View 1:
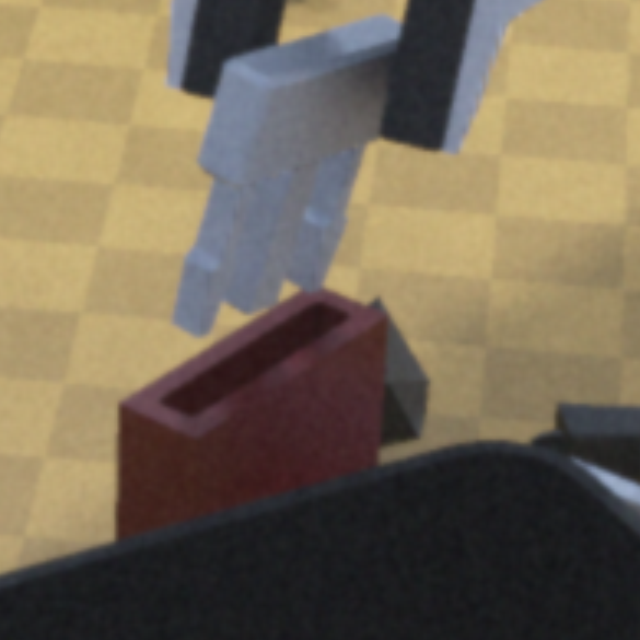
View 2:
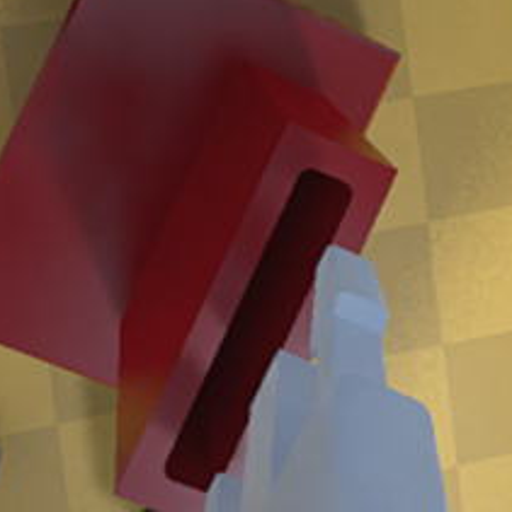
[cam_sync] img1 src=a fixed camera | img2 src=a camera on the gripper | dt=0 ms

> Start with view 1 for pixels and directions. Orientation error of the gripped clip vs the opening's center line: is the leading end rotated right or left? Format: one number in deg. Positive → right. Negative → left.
-13.1
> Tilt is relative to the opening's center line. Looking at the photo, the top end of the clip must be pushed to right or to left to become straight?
left
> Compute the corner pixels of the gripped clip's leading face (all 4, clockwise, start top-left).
(169, 322), (295, 272), (323, 288), (198, 338)
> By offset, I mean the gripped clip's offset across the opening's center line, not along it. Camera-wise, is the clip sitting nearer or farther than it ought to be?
farther
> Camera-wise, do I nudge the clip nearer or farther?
nearer
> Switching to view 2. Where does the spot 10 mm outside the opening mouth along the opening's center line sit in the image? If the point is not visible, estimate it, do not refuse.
(274, 382)
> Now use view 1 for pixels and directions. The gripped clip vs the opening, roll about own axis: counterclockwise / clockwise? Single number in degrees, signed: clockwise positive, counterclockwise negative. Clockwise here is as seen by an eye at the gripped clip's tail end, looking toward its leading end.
-2.4
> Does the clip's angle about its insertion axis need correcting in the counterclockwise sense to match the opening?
No.
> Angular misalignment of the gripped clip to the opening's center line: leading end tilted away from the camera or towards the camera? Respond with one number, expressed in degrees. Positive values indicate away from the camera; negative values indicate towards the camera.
-5.0
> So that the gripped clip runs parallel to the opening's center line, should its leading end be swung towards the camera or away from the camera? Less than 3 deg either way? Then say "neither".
away
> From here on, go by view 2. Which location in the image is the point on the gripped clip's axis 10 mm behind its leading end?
(284, 463)
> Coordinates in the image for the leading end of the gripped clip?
(288, 384)
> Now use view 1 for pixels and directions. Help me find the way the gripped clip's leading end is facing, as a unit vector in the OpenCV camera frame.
[-0.27, 0.83, 0.48]
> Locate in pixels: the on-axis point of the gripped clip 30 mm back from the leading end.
(311, 96)
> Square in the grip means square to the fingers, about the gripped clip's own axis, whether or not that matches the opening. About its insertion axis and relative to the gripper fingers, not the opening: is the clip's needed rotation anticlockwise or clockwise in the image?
anticlockwise
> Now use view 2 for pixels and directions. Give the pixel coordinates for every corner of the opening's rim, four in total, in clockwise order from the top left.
(303, 163), (357, 187), (214, 496), (158, 476)
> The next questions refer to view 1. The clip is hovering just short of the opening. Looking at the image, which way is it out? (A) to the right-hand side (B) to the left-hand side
B
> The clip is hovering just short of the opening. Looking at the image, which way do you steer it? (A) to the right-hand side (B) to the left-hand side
A
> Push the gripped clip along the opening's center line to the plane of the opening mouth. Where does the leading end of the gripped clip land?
(246, 346)
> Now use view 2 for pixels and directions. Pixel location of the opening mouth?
(259, 330)
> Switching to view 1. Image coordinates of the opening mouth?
(256, 357)
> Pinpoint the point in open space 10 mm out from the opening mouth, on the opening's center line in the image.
(259, 290)
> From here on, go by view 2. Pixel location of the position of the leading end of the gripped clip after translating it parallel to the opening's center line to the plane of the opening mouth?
(277, 350)
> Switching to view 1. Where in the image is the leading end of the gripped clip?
(248, 304)
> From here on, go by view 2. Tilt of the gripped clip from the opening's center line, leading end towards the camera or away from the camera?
towards
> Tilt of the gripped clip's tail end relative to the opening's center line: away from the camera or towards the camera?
away
